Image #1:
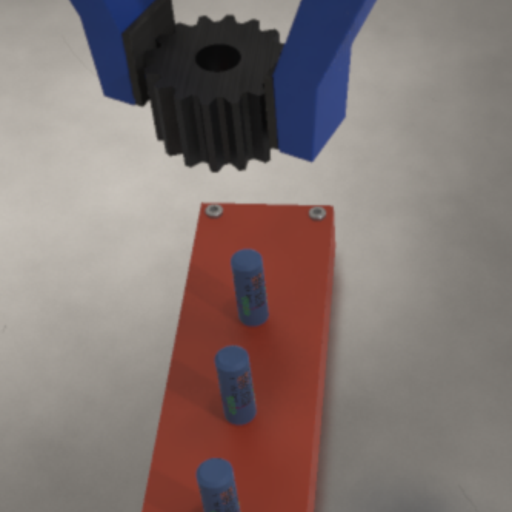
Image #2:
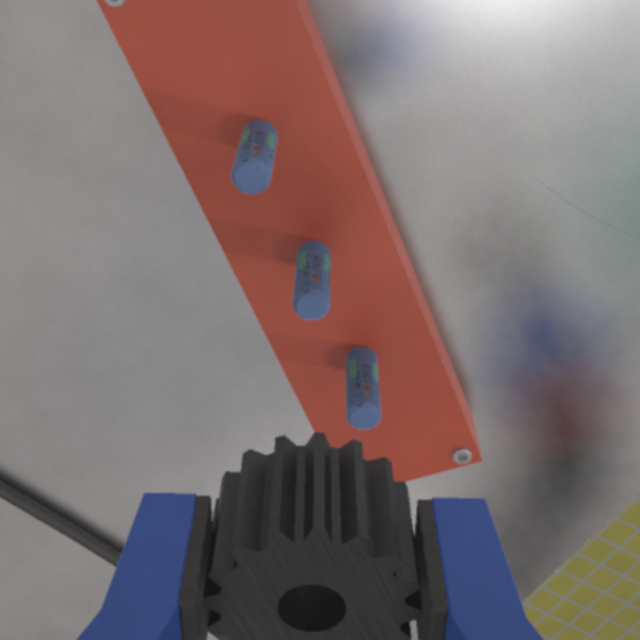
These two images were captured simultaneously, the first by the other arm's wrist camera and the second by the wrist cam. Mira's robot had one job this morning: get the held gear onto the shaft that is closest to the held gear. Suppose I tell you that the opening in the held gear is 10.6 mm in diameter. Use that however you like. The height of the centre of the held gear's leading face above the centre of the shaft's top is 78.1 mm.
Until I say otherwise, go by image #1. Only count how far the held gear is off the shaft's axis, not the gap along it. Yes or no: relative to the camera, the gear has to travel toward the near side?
Yes
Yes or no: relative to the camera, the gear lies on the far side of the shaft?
Yes
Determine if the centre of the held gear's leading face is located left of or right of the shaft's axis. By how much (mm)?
7.7 mm right
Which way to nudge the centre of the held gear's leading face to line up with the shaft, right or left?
left
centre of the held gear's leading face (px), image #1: (226, 125)
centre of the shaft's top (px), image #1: (231, 355)
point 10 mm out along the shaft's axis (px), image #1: (227, 333)
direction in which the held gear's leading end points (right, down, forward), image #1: [-0.04, 0.63, 0.77]
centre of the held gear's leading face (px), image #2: (313, 507)
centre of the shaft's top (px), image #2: (311, 307)
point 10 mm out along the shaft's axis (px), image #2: (310, 329)
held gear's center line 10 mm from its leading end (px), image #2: (312, 555)
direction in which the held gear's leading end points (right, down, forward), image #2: [0.02, -0.43, 0.90]
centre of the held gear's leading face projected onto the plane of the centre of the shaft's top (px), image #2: (320, 274)
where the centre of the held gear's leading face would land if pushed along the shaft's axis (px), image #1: (254, 334)
